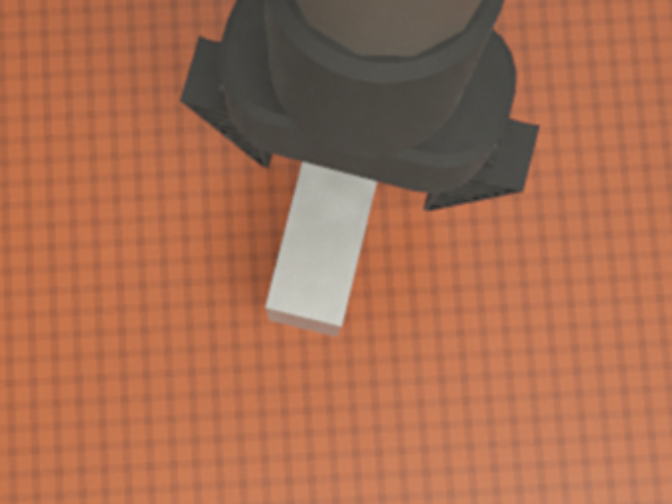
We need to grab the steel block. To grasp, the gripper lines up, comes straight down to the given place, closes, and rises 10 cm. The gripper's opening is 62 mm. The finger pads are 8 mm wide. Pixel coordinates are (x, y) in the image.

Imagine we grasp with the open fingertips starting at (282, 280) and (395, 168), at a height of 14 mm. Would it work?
No.
